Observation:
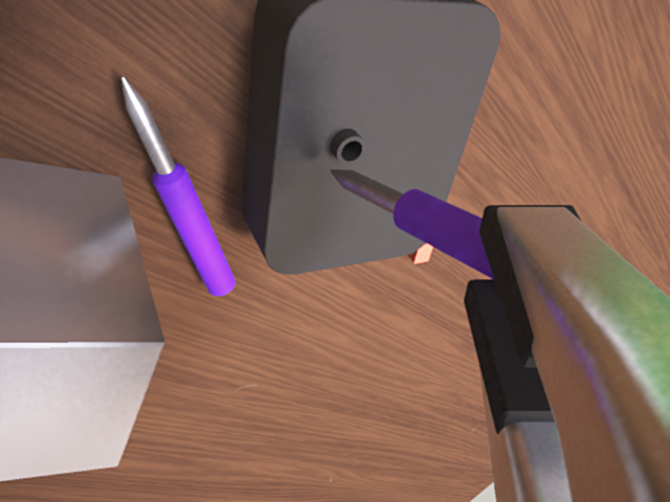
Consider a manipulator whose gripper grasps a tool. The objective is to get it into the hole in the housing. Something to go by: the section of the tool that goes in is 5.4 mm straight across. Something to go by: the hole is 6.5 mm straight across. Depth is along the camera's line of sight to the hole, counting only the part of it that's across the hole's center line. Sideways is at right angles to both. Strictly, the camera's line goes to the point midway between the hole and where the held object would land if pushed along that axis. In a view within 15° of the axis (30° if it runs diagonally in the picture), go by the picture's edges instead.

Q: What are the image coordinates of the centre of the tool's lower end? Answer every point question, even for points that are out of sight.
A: (331, 170)

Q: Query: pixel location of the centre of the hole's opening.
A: (351, 151)

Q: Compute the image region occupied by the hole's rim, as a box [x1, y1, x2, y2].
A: [341, 140, 362, 161]

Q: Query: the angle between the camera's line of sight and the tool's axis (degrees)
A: 40.4

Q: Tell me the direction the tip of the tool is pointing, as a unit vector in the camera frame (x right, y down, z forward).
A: [-0.58, -0.38, 0.72]

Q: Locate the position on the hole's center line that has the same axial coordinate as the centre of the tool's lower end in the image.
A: (356, 155)

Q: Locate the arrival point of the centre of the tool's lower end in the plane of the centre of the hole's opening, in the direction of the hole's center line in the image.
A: (327, 166)

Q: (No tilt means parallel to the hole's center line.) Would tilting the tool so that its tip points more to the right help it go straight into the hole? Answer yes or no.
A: yes

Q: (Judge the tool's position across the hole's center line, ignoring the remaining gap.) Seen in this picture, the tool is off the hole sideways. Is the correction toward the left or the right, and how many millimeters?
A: Toward the right, 7.7 mm

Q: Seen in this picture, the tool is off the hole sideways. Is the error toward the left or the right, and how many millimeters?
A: Toward the left, 7.7 mm

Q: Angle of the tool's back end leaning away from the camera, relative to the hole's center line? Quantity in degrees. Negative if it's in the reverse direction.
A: -2.1
